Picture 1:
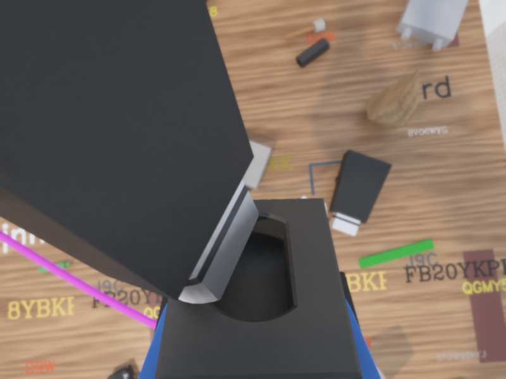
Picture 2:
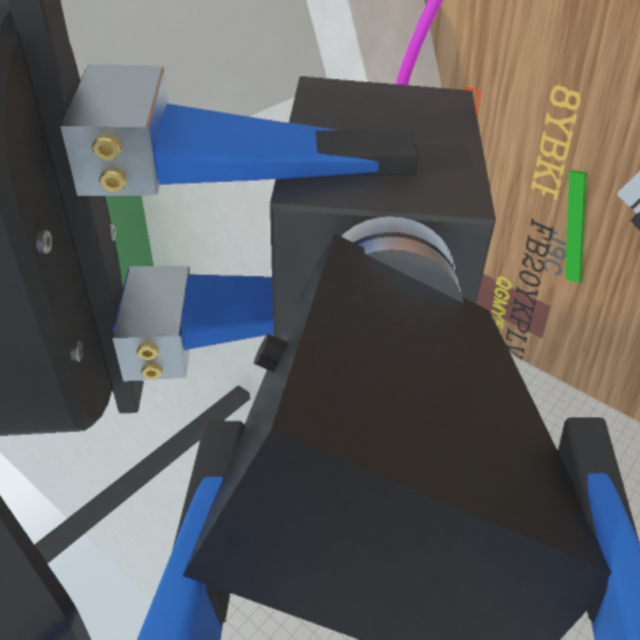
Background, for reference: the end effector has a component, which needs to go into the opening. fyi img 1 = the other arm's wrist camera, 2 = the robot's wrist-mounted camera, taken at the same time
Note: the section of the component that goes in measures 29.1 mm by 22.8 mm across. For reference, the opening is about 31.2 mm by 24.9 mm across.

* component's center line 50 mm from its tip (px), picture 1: (75, 68)
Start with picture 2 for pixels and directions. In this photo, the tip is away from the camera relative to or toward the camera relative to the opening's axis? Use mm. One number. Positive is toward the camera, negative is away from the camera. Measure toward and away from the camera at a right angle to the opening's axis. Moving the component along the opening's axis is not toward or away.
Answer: +10
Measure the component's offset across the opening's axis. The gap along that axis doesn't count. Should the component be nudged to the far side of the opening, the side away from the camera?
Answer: Yes
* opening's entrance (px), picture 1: (254, 260)
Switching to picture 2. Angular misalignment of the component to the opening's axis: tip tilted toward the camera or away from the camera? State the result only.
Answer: away
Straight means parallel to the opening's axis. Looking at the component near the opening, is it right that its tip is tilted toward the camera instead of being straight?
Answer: No
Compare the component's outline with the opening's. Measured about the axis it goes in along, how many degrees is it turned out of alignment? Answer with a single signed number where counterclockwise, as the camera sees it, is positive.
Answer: -24 degrees
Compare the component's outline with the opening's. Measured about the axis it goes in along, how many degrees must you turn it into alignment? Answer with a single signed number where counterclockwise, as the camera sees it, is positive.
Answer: +24 degrees
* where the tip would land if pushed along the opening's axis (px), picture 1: (216, 262)
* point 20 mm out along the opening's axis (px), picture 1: (253, 213)
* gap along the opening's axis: 7 mm
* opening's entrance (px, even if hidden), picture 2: (388, 286)
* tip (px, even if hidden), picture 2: (389, 274)
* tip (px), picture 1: (213, 248)
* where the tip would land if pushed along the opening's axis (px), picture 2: (389, 254)
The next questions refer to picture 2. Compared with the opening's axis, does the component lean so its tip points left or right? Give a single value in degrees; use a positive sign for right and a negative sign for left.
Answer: -1
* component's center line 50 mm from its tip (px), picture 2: (396, 415)
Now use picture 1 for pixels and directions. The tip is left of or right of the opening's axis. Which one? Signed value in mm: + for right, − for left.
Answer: -10
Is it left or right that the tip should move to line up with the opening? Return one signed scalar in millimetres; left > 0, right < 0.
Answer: -10
